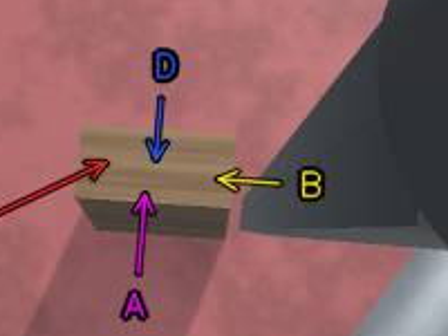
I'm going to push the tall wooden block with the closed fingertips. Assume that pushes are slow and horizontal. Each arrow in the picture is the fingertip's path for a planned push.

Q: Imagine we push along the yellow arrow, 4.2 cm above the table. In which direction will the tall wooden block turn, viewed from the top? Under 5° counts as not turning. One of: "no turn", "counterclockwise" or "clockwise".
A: no turn
